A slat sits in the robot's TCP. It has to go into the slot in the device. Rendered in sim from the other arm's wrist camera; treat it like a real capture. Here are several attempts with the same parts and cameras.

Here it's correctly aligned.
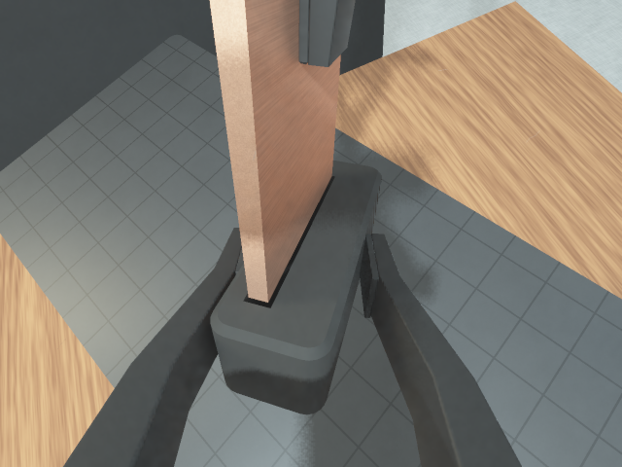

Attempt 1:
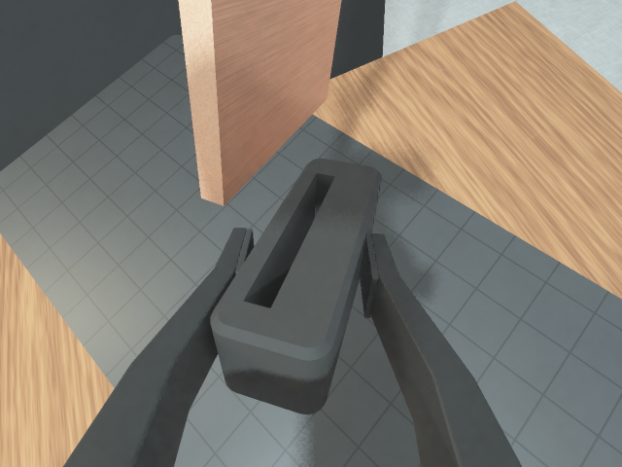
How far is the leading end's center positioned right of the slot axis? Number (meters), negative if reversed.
-0.0056
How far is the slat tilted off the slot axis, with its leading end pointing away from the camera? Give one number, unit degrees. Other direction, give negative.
3
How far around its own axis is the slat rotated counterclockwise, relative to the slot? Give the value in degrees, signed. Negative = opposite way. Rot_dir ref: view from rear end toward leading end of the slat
-4
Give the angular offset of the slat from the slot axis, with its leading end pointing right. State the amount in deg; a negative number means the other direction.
-5
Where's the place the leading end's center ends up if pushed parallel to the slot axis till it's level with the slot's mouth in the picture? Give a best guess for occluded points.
(281, 222)

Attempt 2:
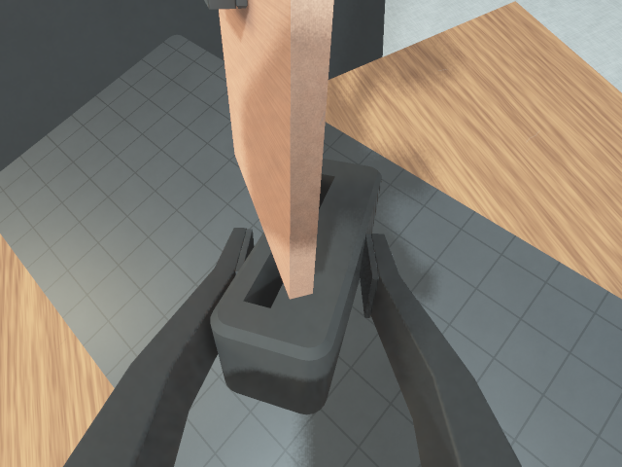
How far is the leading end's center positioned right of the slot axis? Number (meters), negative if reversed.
-0.0098
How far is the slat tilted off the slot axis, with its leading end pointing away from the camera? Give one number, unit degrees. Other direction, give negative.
2
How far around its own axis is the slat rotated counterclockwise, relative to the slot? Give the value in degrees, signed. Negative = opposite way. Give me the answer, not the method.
36
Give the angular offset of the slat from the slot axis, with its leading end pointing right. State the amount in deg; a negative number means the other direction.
-1
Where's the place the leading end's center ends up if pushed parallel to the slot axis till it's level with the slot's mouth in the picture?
(267, 240)

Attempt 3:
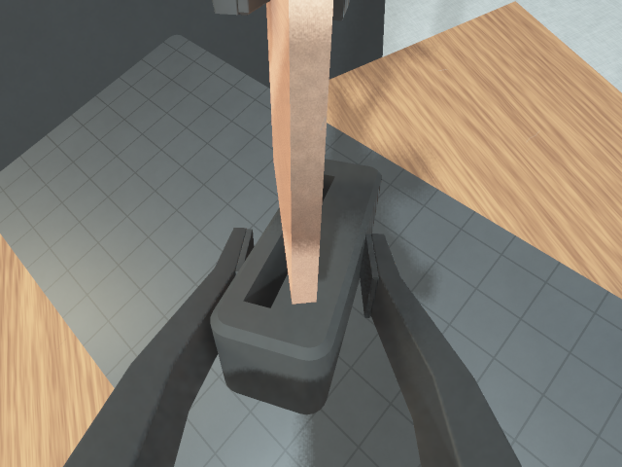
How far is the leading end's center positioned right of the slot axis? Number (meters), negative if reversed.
-0.0026
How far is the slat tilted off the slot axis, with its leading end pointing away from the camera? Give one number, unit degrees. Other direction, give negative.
0
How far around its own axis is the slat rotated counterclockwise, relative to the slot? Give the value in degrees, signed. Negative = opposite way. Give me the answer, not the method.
25
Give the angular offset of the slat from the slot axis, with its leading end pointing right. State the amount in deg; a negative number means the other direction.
0
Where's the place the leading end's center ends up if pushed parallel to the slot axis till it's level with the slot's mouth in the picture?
(290, 240)

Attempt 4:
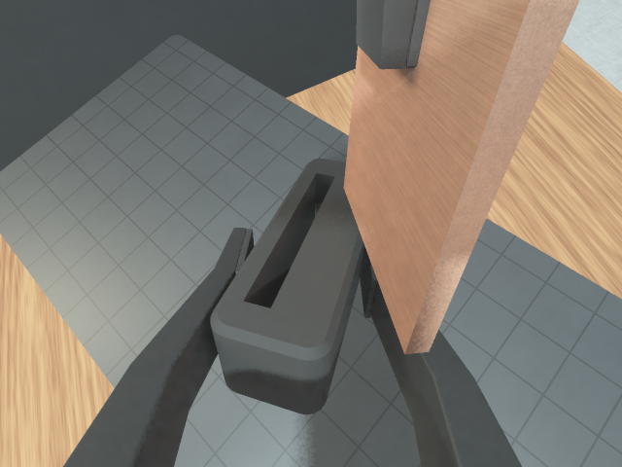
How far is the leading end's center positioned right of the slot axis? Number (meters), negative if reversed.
0.0236
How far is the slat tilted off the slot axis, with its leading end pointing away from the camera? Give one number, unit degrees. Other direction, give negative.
0
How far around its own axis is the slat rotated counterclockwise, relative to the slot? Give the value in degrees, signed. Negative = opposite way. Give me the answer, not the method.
24
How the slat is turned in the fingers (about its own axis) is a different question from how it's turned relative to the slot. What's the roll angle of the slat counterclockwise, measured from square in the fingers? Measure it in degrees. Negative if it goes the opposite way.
0
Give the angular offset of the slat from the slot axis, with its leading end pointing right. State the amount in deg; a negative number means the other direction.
0
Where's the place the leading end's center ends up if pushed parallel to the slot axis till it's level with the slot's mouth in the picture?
(373, 261)

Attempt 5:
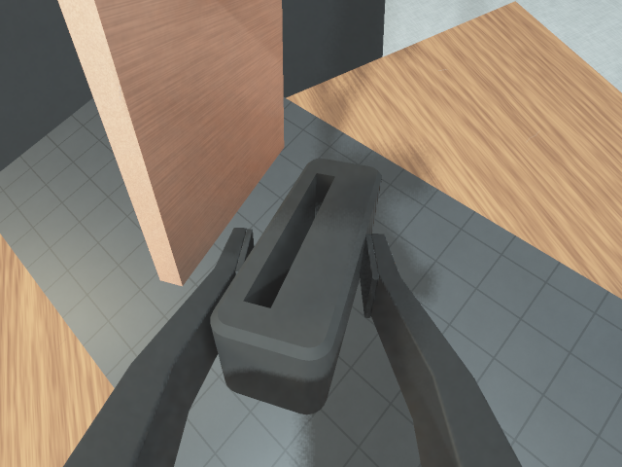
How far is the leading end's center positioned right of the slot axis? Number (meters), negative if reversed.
-0.0179
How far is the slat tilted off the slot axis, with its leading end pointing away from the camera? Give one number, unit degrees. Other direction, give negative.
2
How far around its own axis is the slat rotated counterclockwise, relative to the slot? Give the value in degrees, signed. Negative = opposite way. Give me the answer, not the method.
1
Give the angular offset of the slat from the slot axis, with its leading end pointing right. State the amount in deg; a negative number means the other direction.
0
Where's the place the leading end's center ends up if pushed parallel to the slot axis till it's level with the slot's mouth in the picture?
(241, 238)

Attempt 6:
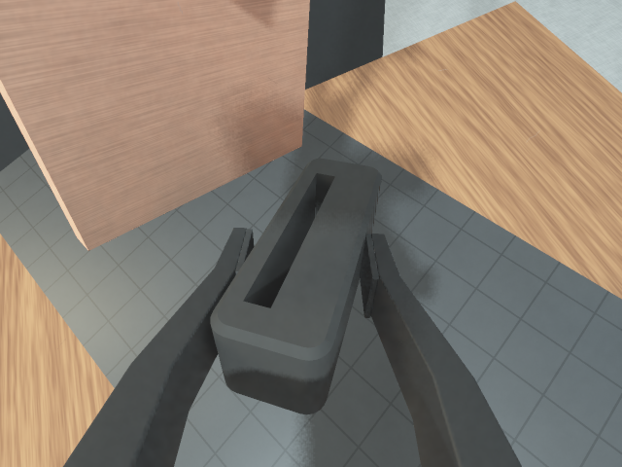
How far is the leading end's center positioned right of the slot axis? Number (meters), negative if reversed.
-0.0242
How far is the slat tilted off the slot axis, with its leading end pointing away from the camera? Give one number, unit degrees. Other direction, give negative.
4
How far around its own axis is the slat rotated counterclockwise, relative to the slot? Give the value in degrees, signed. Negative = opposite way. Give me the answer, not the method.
-25
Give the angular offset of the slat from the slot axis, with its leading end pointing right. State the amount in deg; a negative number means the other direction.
-2
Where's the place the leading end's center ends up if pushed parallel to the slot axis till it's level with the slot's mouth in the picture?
(220, 243)

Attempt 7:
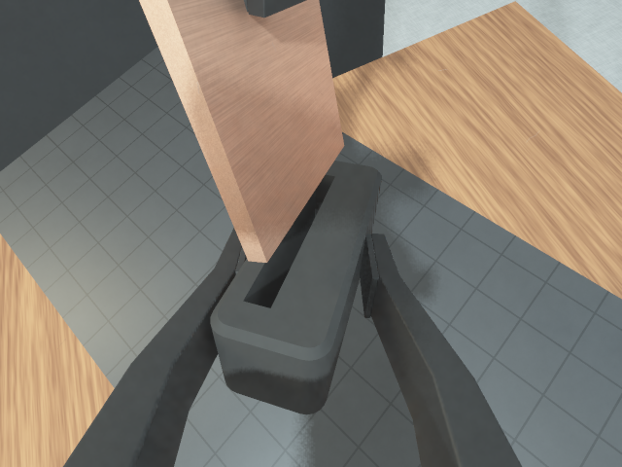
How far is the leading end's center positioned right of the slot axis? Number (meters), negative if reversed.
0.0022
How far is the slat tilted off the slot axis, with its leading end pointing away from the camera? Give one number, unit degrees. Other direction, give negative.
-5
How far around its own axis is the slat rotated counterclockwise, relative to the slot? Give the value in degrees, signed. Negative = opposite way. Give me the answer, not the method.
-4
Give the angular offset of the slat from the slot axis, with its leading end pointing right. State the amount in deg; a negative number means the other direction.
14
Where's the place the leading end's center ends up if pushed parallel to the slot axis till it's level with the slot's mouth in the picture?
(305, 221)
